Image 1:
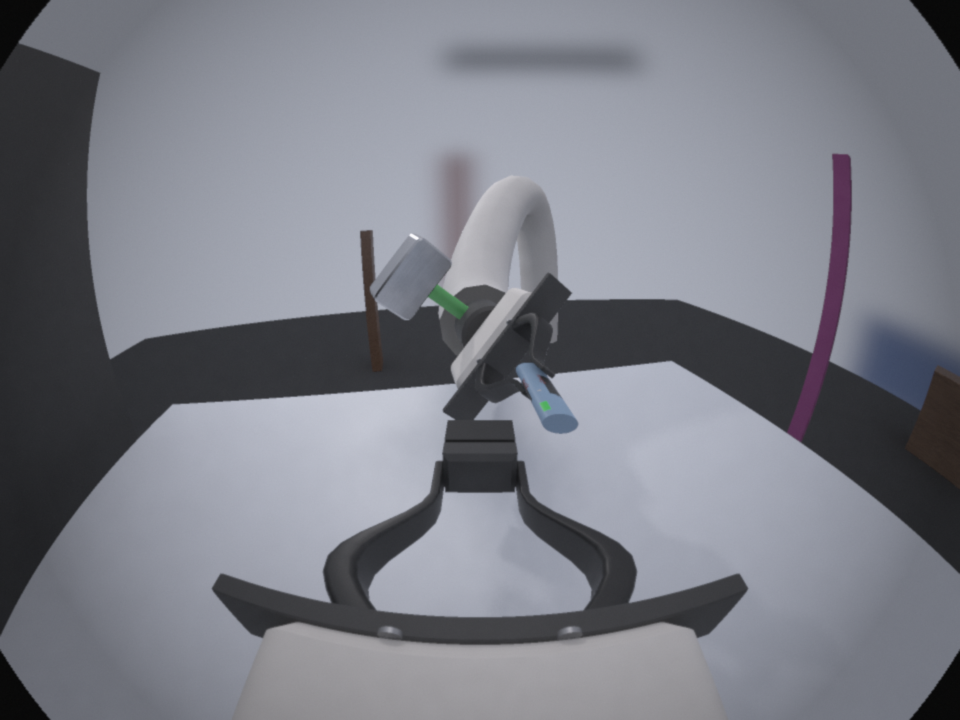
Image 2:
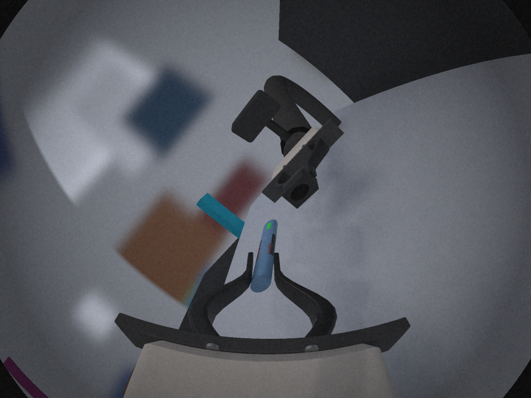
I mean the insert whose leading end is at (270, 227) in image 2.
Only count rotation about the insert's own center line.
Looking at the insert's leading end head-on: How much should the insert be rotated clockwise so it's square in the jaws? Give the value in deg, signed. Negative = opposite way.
26
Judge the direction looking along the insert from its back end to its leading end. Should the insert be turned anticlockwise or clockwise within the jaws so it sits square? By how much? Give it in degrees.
Anticlockwise, 26°
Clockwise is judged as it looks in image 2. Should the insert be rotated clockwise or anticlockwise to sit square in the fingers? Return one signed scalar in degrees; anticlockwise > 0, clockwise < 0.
26
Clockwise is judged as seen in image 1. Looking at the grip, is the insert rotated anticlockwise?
Yes
